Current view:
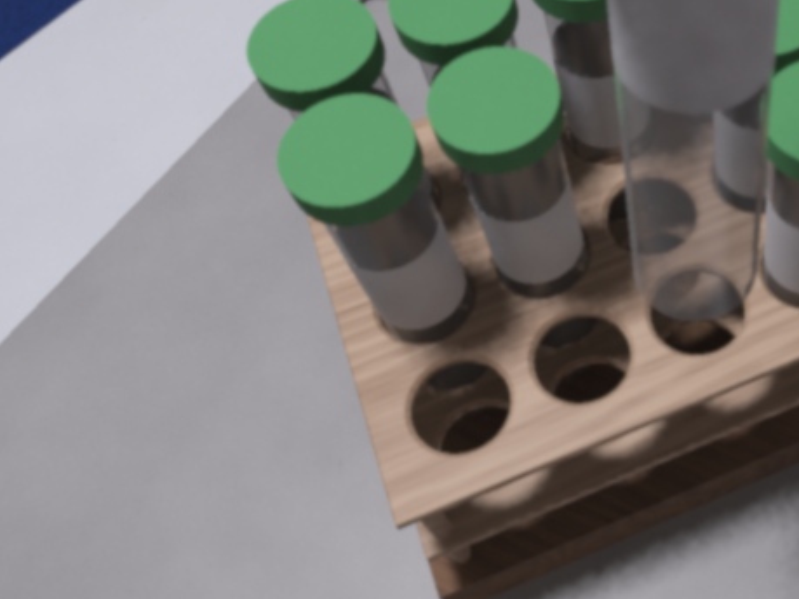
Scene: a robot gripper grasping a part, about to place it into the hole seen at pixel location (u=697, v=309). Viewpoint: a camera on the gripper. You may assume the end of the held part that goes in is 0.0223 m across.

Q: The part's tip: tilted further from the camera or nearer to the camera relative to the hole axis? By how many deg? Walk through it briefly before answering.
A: Tip at x=695, y=269
50 mm back along its center line: x=694, y=88
If it were straight, that would be at x=685, y=103
The difference has a component of 14.0 px further from the camera
At about 5.6 px/mm, that's 14.0 / 5.6 = 2.5 mm
Its upper end leans asin(2.5 / 50) = 3° that way, so its tip points nearer to the camera
Answer: nearer, 3°
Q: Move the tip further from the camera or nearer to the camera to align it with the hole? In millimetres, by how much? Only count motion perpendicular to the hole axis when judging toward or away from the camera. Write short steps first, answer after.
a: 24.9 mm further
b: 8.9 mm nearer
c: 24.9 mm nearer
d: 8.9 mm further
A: Tip at x=695, y=269, hole at x=697, y=309
Gap along the axis ≈ 66.9 mm
Pushed straight in, it lands at x=703, y=405
Its miss has a component of 96.4 px nearer to the camera
Scale that way ≈ 3.87 px/mm
Offset = 96.4 / 3.87 = 24.9 mm
Answer: a
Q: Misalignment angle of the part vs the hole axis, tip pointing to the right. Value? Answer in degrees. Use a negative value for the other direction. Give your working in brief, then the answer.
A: Tip at x=695, y=269
50 mm back along its center line: x=694, y=88
If it were straight, that would be at x=685, y=103
The difference has a component of 9.6 px to the right
At about 6.99 px/mm, that's 9.6 / 6.99 = 1.4 mm
Its upper end leans asin(1.4 / 50) = 2° that way, so its tip points to the left
Answer: -2
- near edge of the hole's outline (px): x=700, y=353
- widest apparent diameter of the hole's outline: 96 px
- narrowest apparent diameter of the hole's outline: 86 px
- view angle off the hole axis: 26°
